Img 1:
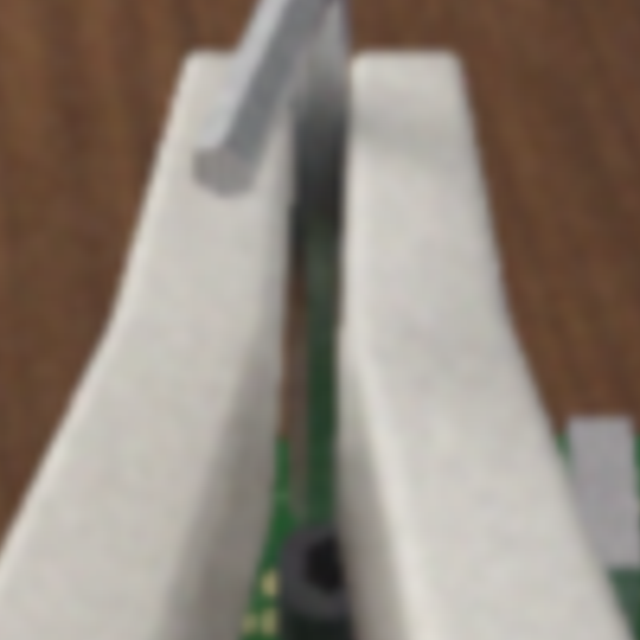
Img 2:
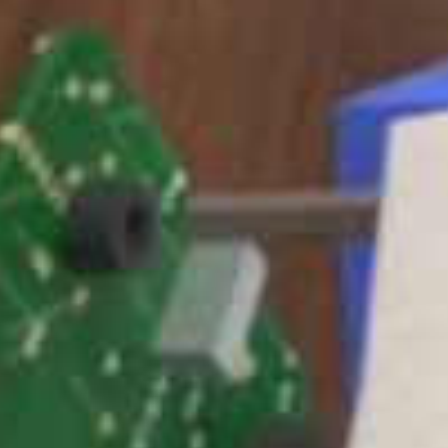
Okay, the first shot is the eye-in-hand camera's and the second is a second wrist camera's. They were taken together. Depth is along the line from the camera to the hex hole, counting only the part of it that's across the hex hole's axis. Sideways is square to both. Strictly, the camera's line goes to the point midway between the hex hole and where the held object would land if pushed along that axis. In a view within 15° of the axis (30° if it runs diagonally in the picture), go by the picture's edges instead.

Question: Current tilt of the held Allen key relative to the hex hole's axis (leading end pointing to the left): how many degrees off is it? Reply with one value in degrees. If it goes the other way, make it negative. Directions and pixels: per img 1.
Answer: -2
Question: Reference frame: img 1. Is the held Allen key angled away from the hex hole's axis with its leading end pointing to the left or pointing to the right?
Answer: right
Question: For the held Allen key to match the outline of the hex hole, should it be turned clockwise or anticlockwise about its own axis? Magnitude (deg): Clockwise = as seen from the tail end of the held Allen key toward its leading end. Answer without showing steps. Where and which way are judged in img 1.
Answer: anticlockwise, 16 degrees
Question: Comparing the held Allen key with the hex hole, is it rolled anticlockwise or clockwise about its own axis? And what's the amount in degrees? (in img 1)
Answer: clockwise, 16 degrees
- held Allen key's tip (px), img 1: (315, 504)
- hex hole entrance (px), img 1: (330, 564)
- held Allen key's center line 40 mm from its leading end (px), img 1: (318, 38)
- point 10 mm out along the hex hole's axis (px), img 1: (335, 462)
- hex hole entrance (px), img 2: (135, 228)
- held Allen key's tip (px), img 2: (191, 220)
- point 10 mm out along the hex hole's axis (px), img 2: (238, 229)
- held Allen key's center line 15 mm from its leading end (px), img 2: (351, 214)
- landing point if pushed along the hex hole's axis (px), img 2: (130, 220)
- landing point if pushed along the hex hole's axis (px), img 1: (313, 564)
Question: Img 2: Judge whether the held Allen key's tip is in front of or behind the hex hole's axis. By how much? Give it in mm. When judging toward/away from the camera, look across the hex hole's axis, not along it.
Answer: in front, 1.0 mm
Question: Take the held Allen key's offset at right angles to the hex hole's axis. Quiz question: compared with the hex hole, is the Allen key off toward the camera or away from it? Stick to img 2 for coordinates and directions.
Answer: Toward it
